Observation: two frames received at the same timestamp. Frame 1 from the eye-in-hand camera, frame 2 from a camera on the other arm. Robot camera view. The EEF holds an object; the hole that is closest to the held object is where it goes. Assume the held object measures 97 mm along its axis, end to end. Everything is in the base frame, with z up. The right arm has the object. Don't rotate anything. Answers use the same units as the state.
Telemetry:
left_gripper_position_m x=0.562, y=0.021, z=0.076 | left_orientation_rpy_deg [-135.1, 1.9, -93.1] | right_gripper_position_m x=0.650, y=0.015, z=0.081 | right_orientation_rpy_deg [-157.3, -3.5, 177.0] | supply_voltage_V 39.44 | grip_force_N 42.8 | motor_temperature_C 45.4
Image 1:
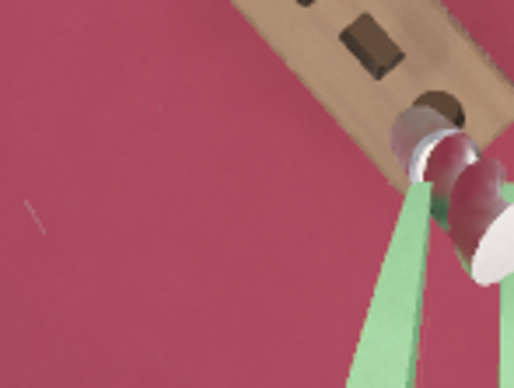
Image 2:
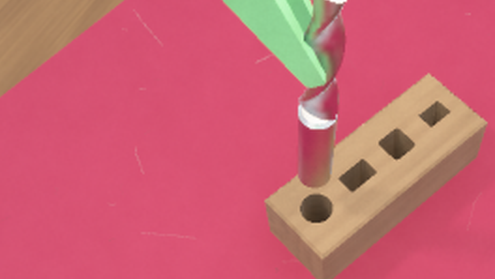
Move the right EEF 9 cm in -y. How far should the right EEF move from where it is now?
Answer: x=0.000, y=-0.090, z=0.000
